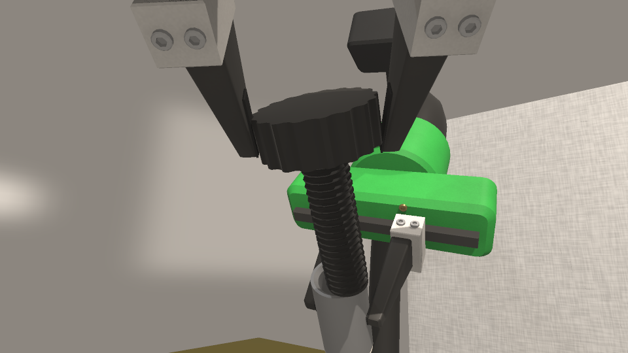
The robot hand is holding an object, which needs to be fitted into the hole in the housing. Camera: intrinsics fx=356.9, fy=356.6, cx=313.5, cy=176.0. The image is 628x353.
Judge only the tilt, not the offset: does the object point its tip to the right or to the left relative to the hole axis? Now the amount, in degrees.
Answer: Right, 2.5°
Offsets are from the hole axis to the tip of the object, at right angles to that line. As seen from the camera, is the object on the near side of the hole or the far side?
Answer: near
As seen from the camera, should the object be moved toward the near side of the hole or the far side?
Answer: far
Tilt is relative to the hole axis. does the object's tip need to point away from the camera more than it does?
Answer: yes
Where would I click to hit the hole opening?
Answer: (338, 276)
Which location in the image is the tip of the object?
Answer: (347, 283)
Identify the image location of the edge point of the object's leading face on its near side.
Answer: (350, 296)
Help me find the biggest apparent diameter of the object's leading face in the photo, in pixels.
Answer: 39 px
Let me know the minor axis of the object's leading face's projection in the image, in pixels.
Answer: 26 px
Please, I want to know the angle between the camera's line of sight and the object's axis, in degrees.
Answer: 49.6°
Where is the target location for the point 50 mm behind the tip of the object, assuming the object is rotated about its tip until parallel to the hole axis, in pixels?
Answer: (335, 192)
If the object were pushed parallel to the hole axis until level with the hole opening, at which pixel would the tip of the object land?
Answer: (348, 286)
